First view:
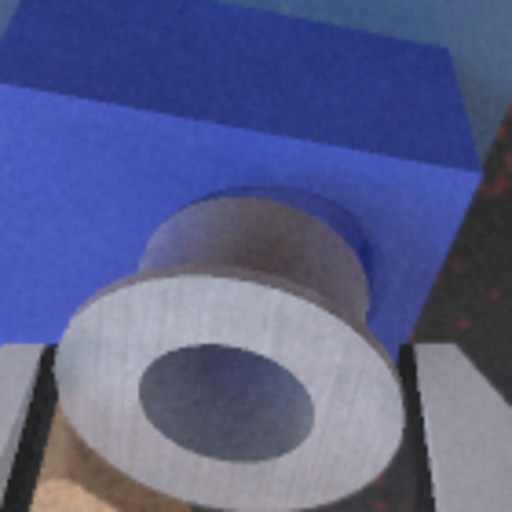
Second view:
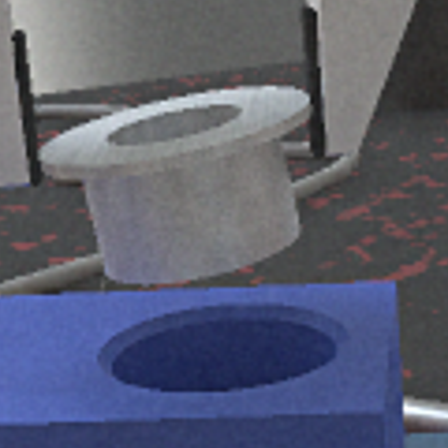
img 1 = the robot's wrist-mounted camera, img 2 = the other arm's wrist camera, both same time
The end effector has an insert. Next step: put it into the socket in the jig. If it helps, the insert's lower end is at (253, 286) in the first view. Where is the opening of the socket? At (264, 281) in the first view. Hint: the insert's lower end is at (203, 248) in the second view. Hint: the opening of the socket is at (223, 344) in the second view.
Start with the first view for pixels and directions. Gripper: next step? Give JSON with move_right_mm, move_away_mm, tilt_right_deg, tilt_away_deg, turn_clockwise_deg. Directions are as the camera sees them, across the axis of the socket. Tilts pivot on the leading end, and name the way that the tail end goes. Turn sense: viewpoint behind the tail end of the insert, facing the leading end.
{"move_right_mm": 1.7, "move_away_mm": 11.9, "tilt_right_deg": 7, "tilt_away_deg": 1, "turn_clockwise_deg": 0}
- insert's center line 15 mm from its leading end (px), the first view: (234, 367)
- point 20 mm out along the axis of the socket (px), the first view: (261, 381)
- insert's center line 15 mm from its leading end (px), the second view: (182, 161)
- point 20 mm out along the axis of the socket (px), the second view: (212, 224)
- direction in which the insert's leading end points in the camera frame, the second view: [0.18, 0.93, 0.32]
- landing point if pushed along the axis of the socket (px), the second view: (210, 321)
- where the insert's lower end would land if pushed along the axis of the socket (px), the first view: (256, 225)
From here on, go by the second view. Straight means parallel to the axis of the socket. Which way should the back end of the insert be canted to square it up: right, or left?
It should be canted right.
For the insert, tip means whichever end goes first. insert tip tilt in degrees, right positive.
7
